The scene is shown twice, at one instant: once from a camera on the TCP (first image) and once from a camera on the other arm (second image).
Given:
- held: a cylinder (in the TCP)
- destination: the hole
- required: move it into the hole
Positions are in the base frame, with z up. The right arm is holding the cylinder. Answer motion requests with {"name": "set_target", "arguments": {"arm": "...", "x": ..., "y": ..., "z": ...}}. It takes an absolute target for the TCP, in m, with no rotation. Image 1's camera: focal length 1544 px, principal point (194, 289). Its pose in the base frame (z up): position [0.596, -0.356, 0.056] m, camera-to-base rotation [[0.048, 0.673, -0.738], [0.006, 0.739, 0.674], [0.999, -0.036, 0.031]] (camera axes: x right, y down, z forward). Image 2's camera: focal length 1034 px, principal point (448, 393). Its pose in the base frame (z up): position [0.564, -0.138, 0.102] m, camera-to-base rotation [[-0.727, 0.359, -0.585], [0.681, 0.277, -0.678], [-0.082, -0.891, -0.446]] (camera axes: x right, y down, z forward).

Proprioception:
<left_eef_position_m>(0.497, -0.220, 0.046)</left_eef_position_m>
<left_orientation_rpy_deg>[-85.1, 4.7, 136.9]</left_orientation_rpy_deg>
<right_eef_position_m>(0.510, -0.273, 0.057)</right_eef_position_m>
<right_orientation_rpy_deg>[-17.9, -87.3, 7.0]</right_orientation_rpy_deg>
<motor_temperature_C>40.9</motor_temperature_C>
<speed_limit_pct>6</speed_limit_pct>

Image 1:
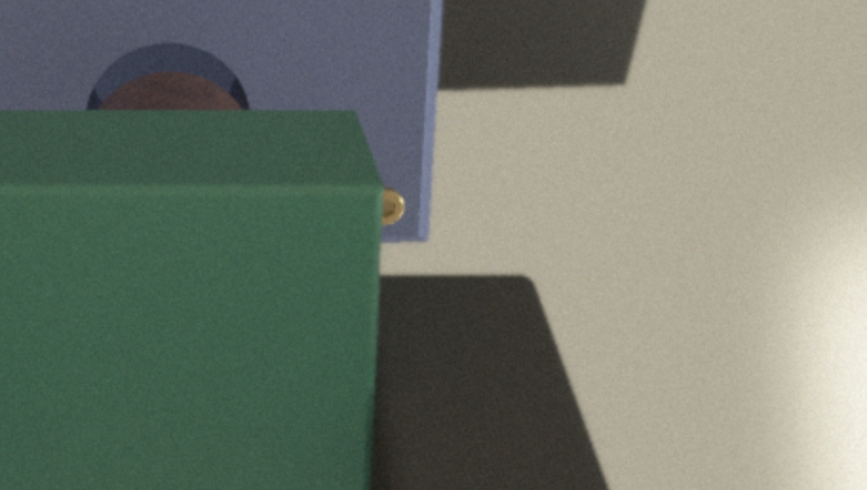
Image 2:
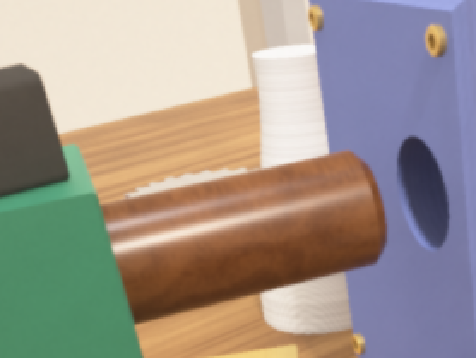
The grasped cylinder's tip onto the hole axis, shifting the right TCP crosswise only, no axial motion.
{"name": "set_target", "arguments": {"arm": "right", "x": 0.510, "y": -0.273, "z": 0.057}}
